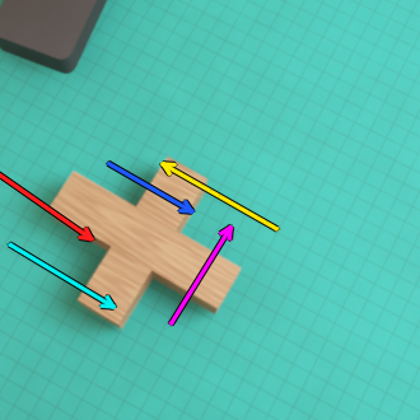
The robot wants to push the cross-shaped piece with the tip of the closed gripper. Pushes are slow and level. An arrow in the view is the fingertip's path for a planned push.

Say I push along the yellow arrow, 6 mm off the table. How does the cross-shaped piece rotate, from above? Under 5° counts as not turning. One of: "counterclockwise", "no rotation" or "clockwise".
counterclockwise
